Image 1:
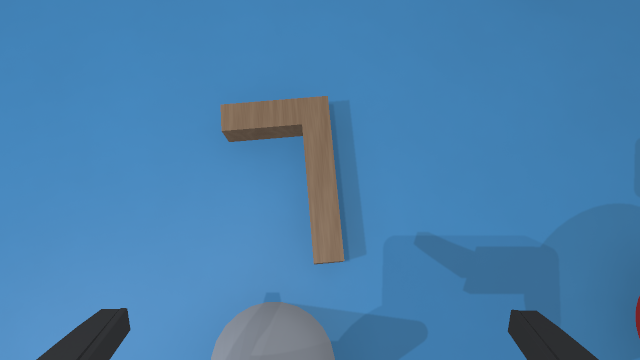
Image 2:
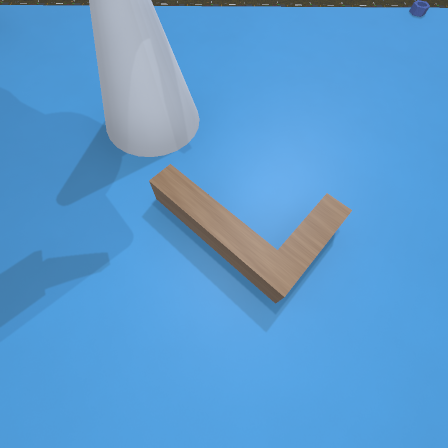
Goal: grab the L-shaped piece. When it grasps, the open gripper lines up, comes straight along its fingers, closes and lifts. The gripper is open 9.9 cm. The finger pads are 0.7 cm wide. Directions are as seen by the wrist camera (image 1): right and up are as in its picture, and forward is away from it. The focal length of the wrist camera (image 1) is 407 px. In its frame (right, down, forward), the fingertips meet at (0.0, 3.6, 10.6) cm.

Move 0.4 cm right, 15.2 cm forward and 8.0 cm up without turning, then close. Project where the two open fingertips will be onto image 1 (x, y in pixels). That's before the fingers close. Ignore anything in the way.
(248, 110) and (404, 111)

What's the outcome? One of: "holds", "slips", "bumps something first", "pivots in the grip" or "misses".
misses

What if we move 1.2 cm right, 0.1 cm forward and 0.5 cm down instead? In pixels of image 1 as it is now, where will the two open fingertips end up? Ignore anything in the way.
(176, 335) and (552, 337)

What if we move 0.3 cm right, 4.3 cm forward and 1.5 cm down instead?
(192, 318) and (462, 319)
